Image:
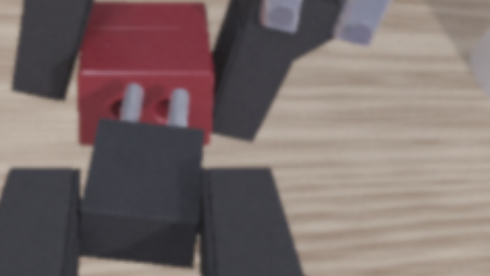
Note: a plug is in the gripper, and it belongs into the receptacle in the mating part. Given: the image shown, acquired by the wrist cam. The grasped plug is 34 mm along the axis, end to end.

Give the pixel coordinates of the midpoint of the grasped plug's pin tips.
[157, 93]

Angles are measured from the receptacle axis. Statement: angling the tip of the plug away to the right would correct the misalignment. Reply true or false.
false

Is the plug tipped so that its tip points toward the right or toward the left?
Its tip points toward the right.

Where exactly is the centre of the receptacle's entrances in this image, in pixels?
[144, 110]

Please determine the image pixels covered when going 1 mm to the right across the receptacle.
5.5

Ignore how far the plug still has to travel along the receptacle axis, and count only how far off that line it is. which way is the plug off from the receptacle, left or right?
right

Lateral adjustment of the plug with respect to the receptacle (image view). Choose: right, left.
Left

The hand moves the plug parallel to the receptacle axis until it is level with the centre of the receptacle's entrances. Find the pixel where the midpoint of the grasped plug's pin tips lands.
[156, 76]

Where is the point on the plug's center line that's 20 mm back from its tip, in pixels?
[146, 174]

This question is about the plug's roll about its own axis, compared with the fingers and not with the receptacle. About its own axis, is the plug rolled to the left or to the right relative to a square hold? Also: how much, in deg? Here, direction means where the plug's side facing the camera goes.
3.3° right

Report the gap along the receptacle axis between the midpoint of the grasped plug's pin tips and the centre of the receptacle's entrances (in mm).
5

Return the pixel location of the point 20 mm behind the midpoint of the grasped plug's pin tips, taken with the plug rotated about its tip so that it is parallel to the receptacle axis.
[157, 174]

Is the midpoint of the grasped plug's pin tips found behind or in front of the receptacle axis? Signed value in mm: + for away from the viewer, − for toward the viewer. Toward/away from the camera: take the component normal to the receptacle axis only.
-7

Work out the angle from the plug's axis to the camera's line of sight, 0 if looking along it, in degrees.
37.1

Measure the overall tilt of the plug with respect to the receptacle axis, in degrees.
5.2
